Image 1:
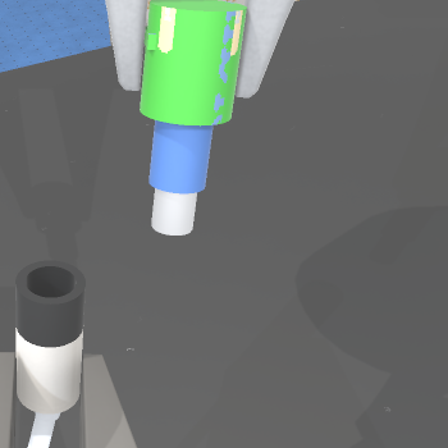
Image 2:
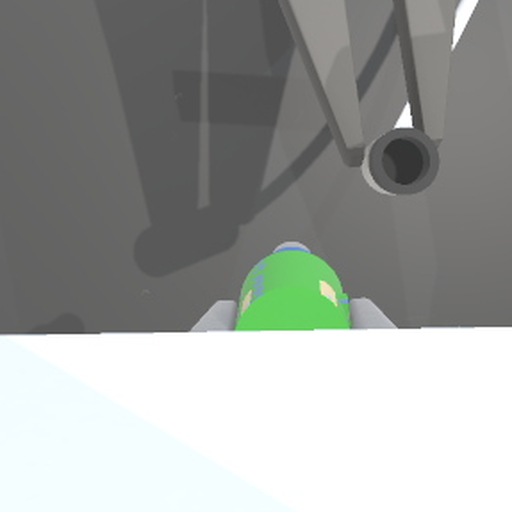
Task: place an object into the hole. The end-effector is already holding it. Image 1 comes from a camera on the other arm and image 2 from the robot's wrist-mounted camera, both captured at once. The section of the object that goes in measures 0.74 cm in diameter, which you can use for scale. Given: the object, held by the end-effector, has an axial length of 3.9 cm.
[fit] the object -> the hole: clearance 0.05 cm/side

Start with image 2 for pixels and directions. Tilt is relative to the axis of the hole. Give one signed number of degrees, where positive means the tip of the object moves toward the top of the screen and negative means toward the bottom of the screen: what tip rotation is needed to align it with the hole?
-11
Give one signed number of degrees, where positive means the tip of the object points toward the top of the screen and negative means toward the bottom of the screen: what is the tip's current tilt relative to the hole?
11
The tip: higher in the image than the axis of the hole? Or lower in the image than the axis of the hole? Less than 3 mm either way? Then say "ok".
lower
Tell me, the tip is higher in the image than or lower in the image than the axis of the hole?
lower
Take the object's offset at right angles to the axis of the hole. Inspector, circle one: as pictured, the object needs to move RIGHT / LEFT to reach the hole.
Right
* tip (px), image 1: (171, 227)
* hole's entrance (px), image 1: (50, 281)
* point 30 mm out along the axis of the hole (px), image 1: (54, 119)
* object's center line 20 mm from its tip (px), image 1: (184, 120)
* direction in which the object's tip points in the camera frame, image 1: [-0.04, 0.91, 0.41]
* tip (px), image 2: (291, 262)
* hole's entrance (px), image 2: (406, 160)
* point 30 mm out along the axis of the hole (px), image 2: (431, 153)
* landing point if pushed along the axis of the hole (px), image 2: (291, 262)
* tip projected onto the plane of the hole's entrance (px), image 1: (171, 232)
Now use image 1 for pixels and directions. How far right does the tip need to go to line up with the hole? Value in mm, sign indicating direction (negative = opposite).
-20.1
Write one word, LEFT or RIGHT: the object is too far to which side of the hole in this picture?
RIGHT
